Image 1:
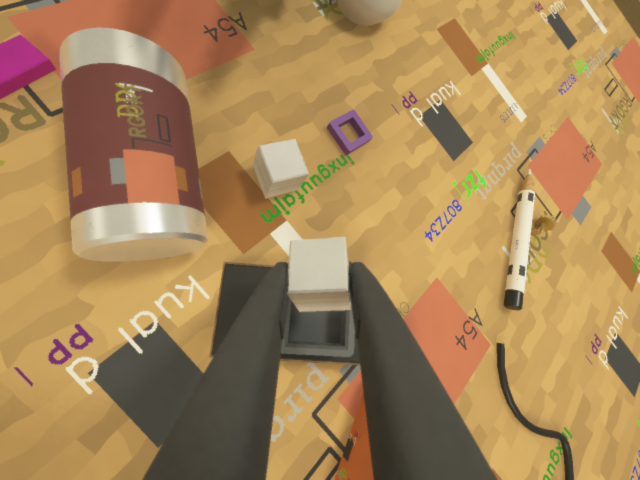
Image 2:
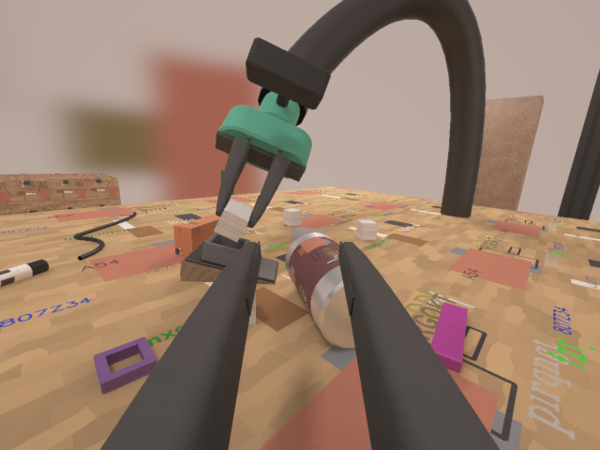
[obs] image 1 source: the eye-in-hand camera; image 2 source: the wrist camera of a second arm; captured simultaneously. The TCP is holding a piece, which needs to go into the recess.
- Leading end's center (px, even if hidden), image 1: (324, 287)
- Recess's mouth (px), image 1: (318, 315)
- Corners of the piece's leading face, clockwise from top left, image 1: (303, 267), (346, 265), (348, 308), (301, 310)
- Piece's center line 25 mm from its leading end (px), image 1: (317, 265)
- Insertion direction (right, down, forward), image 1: [-0.11, 0.22, 0.97]
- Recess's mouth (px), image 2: (229, 240)
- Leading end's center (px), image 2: (228, 230)
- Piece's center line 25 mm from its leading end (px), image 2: (238, 210)
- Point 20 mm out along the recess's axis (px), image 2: (233, 222)
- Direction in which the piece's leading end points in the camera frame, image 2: [-0.50, 0.74, 0.45]
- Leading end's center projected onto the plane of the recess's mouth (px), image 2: (225, 245)
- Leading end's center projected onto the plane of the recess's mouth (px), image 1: (321, 289)

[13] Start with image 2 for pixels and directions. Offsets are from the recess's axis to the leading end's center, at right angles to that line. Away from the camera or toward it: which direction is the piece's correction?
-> Away from the camera.

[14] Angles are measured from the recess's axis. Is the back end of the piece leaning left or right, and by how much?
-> Right, 12°

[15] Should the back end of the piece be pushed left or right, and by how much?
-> Left, 12°

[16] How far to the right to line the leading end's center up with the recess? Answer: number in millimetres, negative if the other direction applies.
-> +2.7

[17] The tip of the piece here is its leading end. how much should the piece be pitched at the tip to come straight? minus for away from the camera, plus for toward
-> +18°

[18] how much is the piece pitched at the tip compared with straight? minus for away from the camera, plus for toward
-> -18°

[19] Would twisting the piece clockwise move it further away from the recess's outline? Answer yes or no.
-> No

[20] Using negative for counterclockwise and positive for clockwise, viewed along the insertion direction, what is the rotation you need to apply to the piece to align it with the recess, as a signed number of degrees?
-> +4°
